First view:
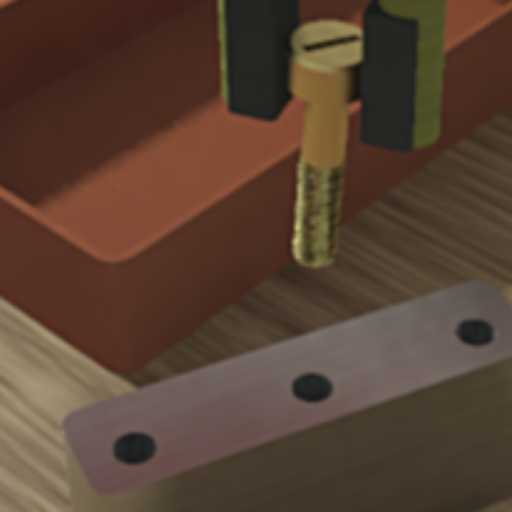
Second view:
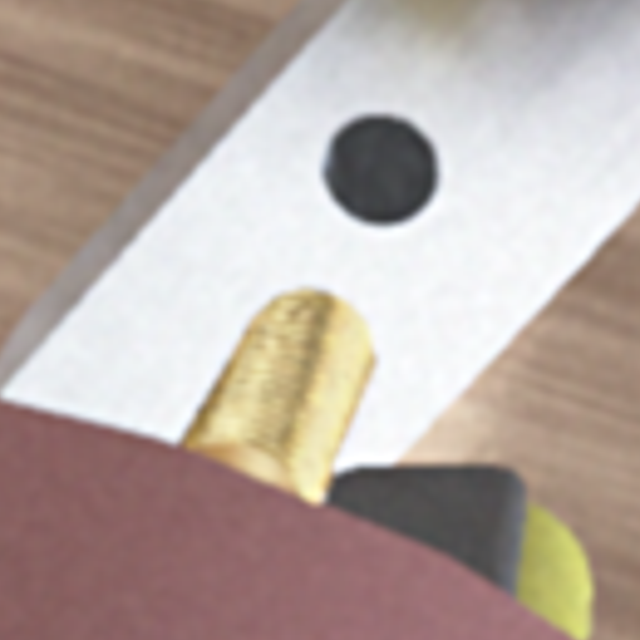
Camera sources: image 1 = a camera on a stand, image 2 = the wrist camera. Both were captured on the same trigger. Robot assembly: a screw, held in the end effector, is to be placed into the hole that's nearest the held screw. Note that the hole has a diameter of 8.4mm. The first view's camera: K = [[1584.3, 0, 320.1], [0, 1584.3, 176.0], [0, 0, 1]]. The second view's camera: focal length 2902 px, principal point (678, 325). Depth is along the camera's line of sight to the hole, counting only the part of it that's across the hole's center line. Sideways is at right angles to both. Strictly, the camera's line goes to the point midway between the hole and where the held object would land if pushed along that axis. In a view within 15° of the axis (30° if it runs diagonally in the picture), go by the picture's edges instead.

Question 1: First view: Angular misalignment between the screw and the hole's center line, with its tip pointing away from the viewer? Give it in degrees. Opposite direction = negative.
0.9
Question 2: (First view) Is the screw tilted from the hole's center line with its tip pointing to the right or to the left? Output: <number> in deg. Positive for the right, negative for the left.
-2.6
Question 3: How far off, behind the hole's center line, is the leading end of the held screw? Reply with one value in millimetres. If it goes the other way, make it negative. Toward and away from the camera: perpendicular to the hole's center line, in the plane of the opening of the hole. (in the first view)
-0.1
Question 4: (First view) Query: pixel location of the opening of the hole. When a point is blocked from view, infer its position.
(312, 387)
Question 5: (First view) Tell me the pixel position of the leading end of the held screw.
(314, 253)
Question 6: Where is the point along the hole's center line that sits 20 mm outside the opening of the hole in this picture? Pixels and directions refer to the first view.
(313, 312)
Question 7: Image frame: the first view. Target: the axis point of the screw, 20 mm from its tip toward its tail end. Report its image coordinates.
(321, 168)
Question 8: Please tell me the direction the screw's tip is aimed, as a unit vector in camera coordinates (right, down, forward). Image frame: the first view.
[-0.06, 0.78, 0.62]
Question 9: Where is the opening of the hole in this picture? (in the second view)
(381, 170)
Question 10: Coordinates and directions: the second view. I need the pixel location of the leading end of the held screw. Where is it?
(312, 347)
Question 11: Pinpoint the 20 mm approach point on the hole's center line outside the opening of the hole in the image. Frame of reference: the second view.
(345, 266)
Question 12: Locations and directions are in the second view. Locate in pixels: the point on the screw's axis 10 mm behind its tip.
(278, 413)
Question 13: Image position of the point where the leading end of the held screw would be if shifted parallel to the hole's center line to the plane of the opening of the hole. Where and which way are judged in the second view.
(380, 168)
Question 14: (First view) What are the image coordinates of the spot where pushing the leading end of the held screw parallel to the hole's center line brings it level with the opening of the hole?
(312, 388)
